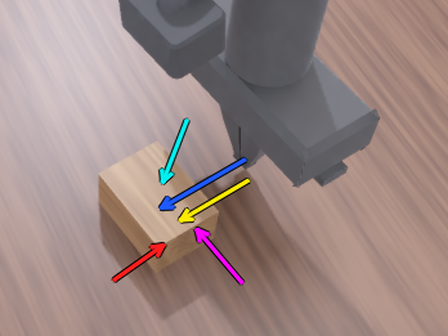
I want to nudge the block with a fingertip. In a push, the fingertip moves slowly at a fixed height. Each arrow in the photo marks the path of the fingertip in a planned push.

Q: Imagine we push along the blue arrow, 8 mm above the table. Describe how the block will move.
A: It slides along with almost no turn.
